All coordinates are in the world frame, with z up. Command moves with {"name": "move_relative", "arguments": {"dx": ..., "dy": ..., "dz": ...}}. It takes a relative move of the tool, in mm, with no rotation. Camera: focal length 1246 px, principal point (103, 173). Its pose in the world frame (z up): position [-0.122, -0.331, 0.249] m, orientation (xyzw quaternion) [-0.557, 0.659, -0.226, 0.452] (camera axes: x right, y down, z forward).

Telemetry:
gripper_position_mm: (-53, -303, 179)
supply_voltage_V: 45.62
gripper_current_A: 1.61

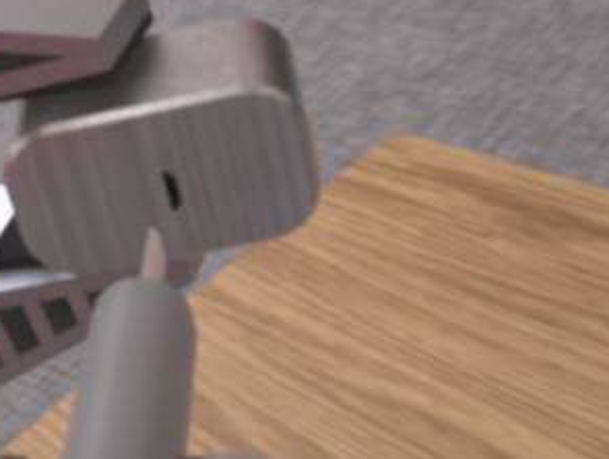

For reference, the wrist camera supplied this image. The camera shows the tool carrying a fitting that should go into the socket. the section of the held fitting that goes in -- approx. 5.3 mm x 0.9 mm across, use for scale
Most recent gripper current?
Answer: 1.61 A
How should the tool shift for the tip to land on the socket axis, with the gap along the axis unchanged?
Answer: {"name": "move_relative", "arguments": {"dx": 0, "dy": -2, "dz": -1}}
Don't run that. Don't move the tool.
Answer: {"name": "move_relative", "arguments": {"dx": 0, "dy": 0, "dz": 0}}
